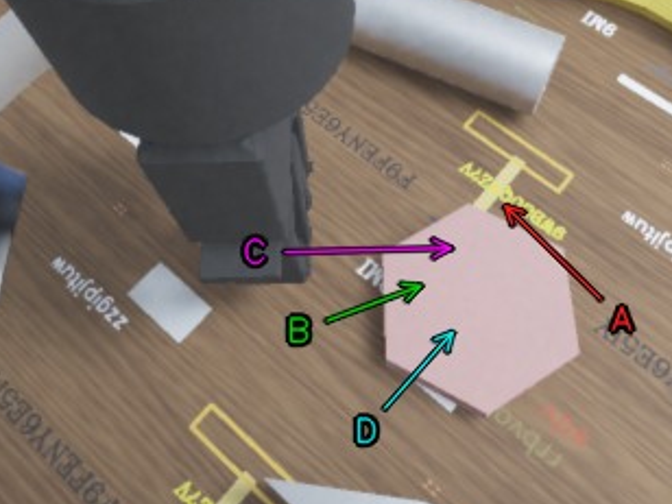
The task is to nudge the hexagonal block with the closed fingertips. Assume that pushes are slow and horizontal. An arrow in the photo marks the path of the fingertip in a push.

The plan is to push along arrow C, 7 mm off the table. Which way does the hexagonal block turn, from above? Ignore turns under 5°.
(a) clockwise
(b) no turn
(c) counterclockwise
a

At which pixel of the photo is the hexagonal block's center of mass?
[476, 306]

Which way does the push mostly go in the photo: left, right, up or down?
right
